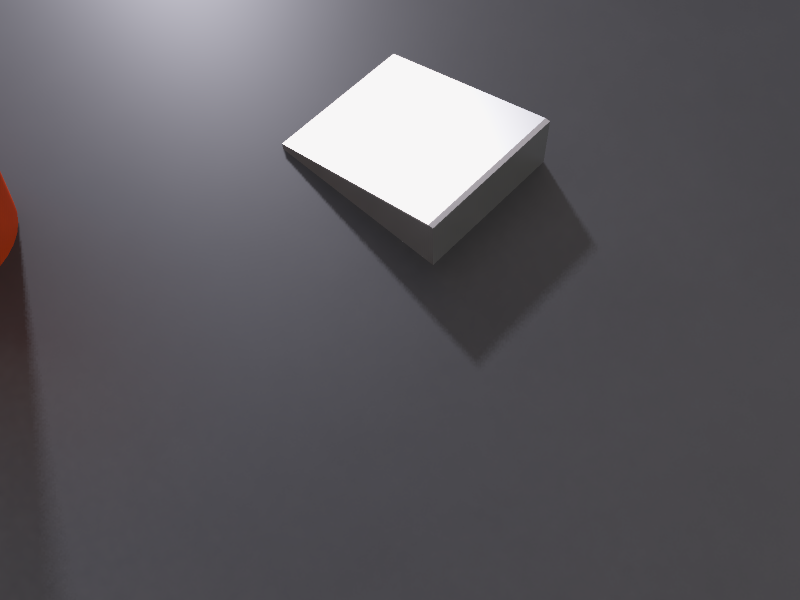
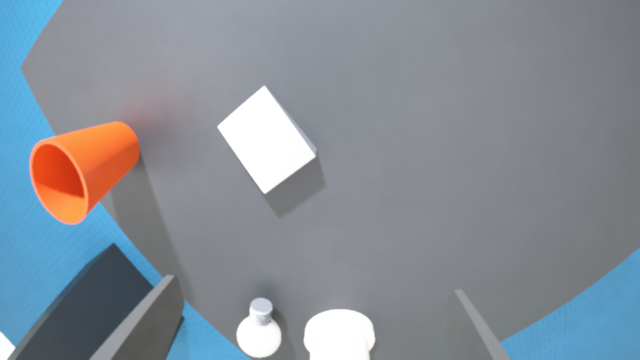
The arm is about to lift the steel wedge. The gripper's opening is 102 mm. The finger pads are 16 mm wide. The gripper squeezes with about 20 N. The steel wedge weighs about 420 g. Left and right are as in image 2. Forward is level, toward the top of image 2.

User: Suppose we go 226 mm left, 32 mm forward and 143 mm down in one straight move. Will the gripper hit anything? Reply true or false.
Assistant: true
